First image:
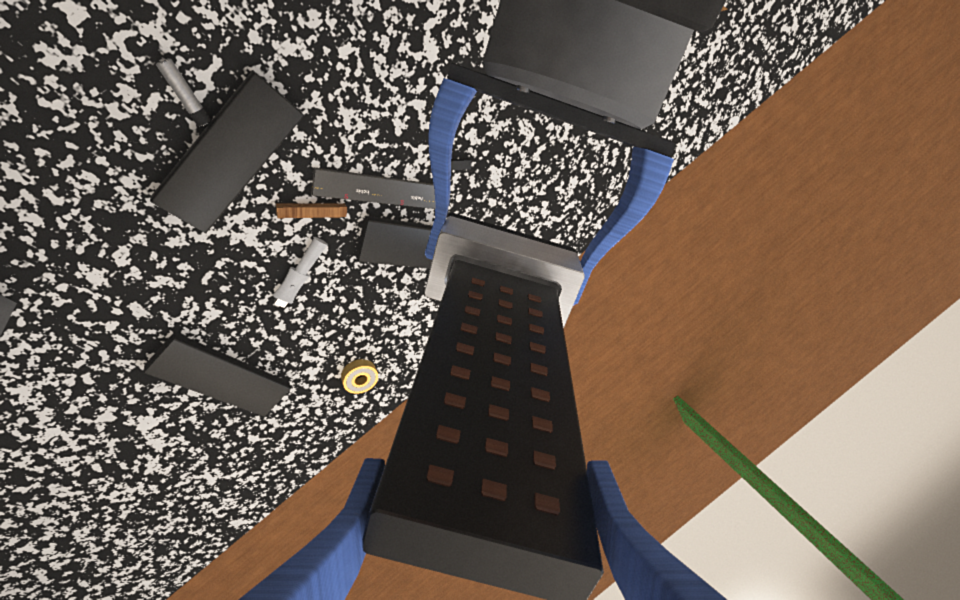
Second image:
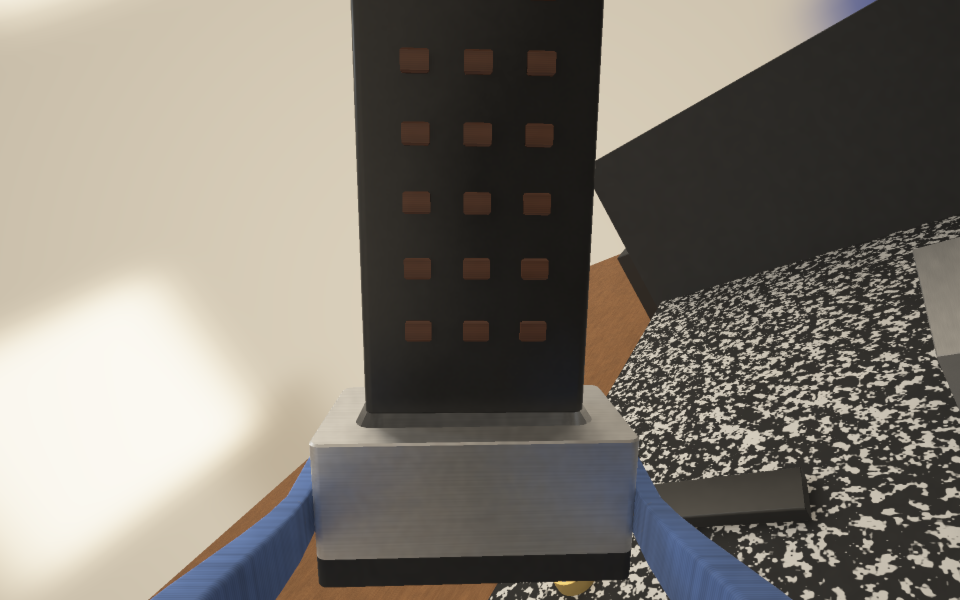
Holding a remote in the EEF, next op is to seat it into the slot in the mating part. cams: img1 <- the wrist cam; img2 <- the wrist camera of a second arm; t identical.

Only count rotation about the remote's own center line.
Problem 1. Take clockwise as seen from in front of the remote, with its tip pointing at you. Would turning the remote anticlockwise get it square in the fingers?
no
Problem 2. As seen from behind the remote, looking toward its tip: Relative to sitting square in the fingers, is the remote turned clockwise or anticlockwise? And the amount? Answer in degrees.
16° clockwise
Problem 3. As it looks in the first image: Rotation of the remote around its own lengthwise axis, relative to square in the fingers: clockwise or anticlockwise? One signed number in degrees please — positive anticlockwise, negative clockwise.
-16
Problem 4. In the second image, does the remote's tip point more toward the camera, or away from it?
away
